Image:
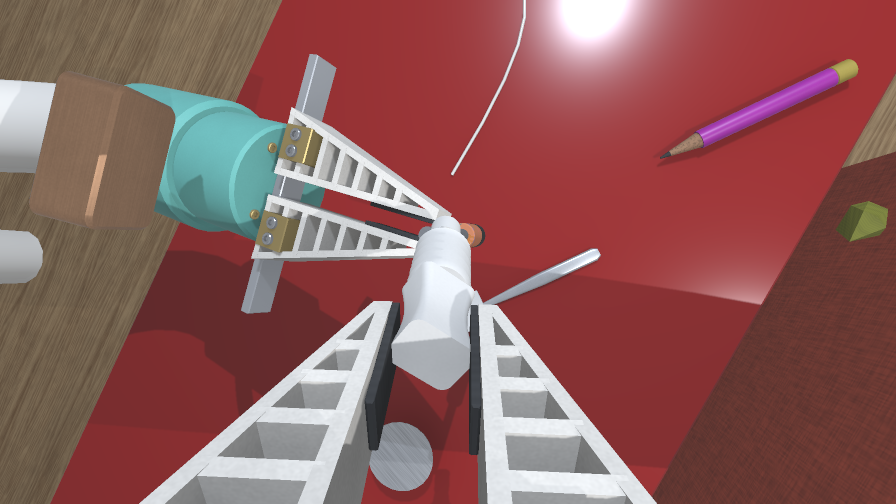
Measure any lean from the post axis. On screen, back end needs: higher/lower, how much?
Higher, 23°
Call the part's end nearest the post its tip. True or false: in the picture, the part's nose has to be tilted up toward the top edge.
False
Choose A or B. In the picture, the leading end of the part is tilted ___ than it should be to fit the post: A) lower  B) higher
B
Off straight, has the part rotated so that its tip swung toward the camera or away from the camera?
Away from the camera
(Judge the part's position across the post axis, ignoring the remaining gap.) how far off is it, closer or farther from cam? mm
closer, 8.3 mm
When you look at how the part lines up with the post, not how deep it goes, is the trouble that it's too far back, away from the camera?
No
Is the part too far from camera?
No
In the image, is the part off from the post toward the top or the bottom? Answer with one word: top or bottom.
top
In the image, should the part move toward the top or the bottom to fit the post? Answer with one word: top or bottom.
bottom
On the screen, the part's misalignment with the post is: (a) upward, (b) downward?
(a) upward
